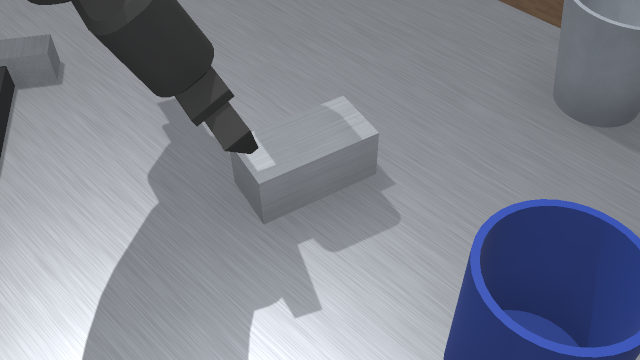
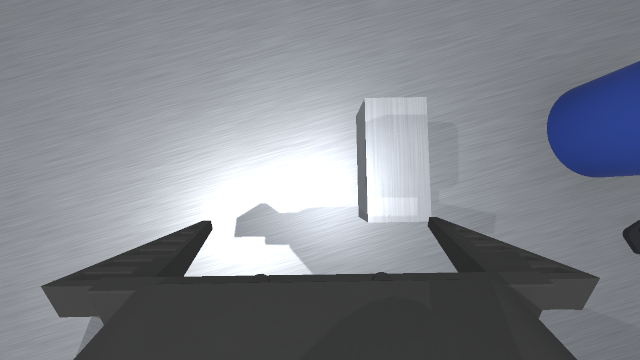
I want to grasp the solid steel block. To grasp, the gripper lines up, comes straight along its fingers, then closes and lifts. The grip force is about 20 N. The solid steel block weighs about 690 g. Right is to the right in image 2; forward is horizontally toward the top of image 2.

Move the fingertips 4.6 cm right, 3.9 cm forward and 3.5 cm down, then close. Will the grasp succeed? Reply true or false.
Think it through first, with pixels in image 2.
Open fingertips: (307, 158) and (471, 156)
Their height above the table: 1.5 cm
Way in: clear.
The fingers overlap it by 2.1 cm from their tips.
Width at the pads: 3.6 cm
Once gripped, the pads press on it head-on.
Weight: about 690 g
Center of mass: (389, 162)
The pads can hold that.
Answer: true

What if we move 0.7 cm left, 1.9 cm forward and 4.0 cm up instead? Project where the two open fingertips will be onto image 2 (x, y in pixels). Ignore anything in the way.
(137, 183) and (459, 178)

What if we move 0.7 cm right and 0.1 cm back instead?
(226, 227) and (443, 223)

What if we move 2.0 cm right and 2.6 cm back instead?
(251, 278) and (470, 274)

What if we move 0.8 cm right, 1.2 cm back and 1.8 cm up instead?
(210, 259) and (466, 256)
